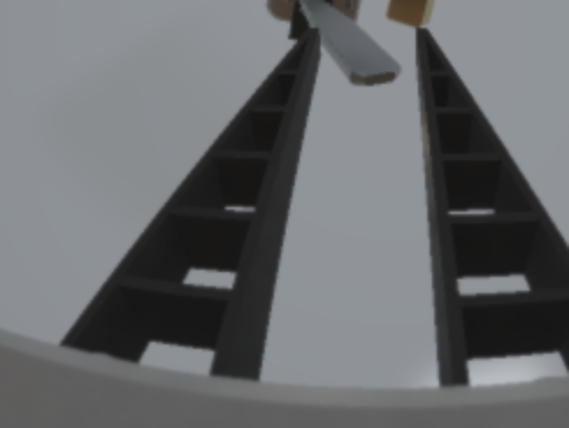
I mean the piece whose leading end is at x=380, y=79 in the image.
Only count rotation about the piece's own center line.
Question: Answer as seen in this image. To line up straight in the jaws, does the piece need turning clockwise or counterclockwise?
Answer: Clockwise
